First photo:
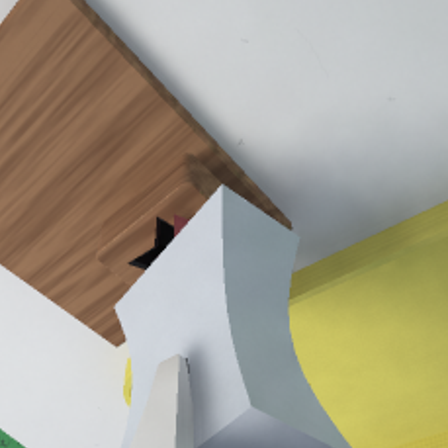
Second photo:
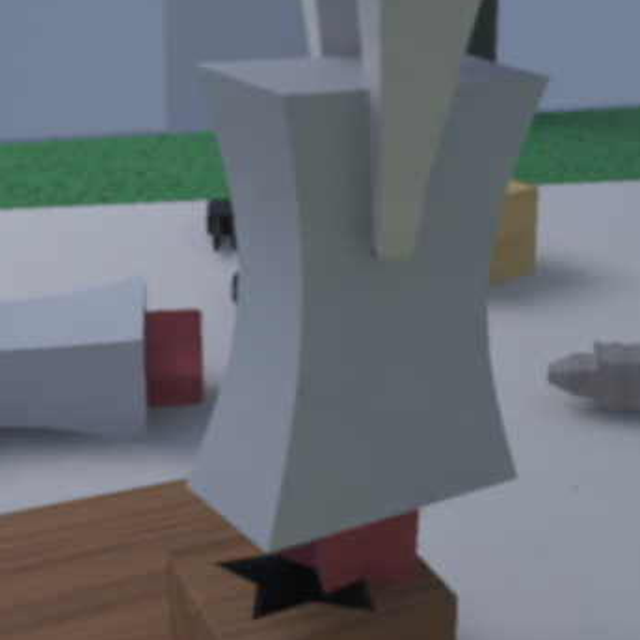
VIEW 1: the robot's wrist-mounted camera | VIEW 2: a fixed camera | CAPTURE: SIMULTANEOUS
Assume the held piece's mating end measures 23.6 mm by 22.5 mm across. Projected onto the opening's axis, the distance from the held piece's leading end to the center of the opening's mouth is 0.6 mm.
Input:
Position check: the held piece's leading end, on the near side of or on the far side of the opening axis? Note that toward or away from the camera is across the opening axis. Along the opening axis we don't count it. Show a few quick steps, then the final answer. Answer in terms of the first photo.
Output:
The first photo: leading end at [199, 244], opening at [181, 259]
The second photo: leading end at [351, 557], opening at [309, 572]
Let g be the gap along the axis, d the offset away from the first photo's camera, and s the offset to the right in the first photo
s ≈ 5.1 mm
In the first photo it looks -4.1 mm out along the axis: 0.61 g + 0.79 d - 0.02 s = -4.1
In the second photo it looks 2.1 mm out along the axis: 0.87 g - 0.47 d - 0.18 s = 2.1
Solving: g = 0.5 mm, d = -5.5 mm
Final answer: Near side

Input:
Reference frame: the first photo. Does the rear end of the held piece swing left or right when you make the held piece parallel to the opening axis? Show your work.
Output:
Leading end at [199, 244]
50 mm back along its center line: [208, 380]
If it were straight, that would be at [201, 383]
The difference has a component of 7.8 px right
At about 4.66 px/mm, that's 7.8 / 4.66 = 1.7 mm
Its rear end leans asin(1.7 / 50) = 2° that way, so its leading end points left
Final answer: Left

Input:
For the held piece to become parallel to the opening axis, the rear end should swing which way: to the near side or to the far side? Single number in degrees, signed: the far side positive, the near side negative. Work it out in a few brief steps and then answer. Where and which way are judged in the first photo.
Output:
If it were straight, the held piece would be seen about 36° from end-on
It's seen about 35° from end-on
Its rear end leans 36 - 35 = 1° to the near side, so its leading end points to the far side
Final answer: 1

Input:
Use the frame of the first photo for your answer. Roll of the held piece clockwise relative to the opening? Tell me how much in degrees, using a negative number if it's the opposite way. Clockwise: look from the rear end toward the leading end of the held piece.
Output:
-10

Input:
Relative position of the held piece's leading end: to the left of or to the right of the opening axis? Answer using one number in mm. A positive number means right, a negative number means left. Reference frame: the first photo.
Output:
5.1

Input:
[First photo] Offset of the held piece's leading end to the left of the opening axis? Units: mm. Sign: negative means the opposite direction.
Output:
-5.1
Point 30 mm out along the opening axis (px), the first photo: [179, 333]
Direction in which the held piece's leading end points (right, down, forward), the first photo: [0.02, -0.71, 0.71]
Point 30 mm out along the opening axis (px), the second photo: [309, 393]
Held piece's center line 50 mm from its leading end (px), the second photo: [366, 256]
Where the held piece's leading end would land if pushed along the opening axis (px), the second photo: [351, 560]
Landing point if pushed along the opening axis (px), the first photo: [199, 243]

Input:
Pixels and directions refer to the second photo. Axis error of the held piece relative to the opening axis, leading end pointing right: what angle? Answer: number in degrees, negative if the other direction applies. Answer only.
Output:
-2

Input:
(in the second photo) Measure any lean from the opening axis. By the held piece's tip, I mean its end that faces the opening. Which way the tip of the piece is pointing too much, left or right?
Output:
It points too much to the left.
